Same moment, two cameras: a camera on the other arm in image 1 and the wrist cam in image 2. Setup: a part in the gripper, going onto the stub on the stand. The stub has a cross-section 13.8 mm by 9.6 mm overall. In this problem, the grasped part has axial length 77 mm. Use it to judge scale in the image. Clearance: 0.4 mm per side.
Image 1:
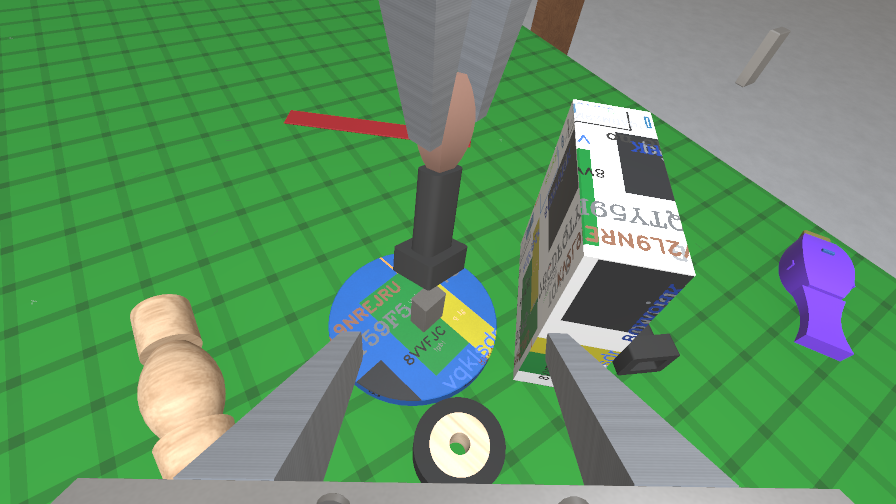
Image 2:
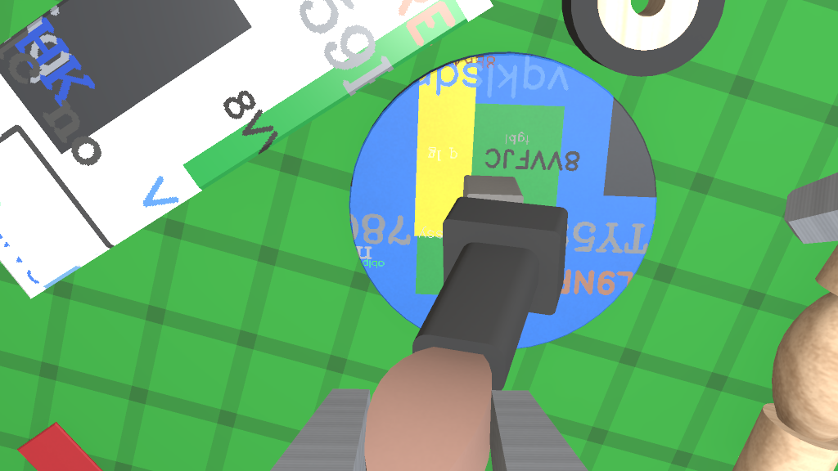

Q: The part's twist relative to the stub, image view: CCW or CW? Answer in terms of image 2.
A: CCW
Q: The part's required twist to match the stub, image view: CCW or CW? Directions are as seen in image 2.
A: CW
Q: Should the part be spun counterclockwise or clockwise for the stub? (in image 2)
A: Clockwise
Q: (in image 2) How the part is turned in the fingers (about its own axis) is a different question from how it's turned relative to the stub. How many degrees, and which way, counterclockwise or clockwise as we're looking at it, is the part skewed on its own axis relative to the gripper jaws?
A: 2 degrees counterclockwise
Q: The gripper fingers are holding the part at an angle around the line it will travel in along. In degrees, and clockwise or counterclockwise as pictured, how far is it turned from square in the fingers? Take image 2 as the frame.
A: 2 degrees, counterclockwise
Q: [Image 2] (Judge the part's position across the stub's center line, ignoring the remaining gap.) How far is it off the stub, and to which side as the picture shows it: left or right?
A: 1.7 mm to the right
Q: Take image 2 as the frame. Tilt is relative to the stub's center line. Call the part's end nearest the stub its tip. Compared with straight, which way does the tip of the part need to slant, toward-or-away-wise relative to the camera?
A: Away from the camera
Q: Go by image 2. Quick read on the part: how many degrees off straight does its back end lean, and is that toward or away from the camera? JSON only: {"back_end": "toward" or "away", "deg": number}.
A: {"back_end": "away", "deg": 7}
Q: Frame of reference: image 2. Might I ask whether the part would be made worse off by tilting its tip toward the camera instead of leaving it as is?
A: Yes
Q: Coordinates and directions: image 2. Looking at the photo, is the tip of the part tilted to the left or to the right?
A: To the right.
